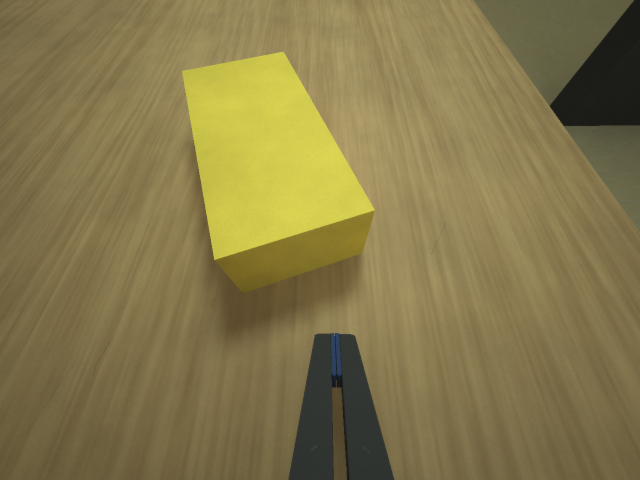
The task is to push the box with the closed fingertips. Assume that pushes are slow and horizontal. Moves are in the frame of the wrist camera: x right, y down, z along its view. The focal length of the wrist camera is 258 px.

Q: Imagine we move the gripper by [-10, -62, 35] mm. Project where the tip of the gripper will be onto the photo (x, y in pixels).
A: [314, 206]

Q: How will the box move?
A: It slides, and turns counterclockwise by about 5° (seen from above).

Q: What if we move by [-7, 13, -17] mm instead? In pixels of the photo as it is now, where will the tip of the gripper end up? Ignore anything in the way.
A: [318, 390]

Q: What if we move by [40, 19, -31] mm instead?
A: [466, 437]

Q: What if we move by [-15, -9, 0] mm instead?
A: [300, 318]
